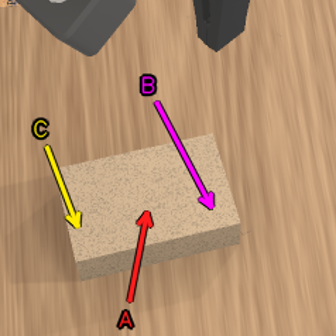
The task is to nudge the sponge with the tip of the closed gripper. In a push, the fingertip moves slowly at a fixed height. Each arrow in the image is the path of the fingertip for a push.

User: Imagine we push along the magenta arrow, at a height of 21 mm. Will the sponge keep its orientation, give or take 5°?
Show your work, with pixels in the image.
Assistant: The push goes from (157, 102) to (211, 206).
In the image, it goes mostly down.
The center of mass is at (147, 206). Projected to the push's height, it's at (146, 200).
The push's line passes right of the center of mass.
Pushing down, right of the center of mass, turns it clockwise.
Answer: No
